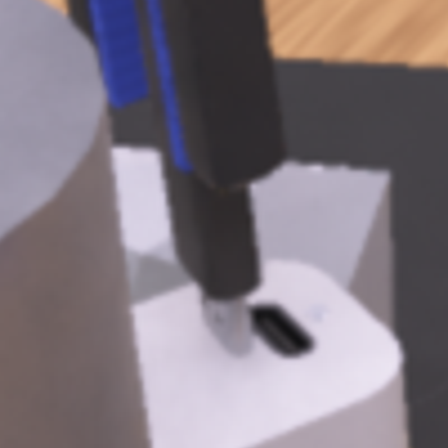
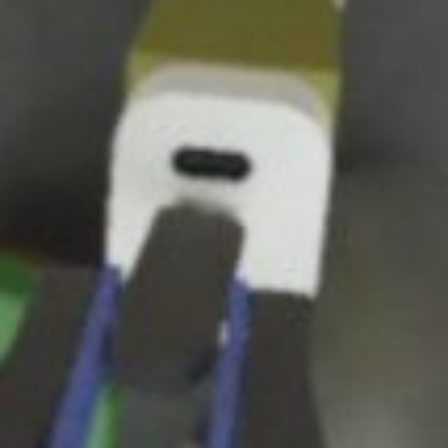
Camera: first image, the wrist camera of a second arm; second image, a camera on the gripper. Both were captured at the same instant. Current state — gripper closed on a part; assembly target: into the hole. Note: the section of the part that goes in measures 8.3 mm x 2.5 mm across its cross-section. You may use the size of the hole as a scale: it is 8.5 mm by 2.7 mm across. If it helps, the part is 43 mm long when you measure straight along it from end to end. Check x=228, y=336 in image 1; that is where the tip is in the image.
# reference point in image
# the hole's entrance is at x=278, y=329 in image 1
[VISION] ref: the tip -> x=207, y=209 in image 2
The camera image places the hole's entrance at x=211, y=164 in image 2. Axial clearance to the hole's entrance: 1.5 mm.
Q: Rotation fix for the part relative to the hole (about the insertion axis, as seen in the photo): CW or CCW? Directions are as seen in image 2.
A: CCW

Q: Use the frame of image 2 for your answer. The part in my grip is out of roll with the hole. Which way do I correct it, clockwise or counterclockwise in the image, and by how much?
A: Counterclockwise, by 5.6°.

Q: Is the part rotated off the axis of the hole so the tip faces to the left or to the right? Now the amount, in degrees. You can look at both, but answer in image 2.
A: Right, 2.9°

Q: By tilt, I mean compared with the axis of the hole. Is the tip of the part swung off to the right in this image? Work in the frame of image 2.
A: Yes.

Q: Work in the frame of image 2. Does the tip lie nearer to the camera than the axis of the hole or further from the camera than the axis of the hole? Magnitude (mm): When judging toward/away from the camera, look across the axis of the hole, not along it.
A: Further, 5 mm

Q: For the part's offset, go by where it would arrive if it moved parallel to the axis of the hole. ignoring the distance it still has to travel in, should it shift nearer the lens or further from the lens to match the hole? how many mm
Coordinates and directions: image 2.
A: nearer the lens, 5 mm
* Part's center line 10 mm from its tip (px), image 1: x=215, y=244
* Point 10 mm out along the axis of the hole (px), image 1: x=268, y=241
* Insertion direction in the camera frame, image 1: [0.02, 0.82, 0.57]
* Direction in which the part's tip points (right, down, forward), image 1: [0.05, 0.84, 0.54]
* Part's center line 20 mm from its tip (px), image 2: x=183, y=277
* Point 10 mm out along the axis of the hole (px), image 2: x=205, y=194
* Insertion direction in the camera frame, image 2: [0.01, -0.41, 0.91]
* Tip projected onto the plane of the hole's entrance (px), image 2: x=208, y=204
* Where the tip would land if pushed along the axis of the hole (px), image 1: x=230, y=349
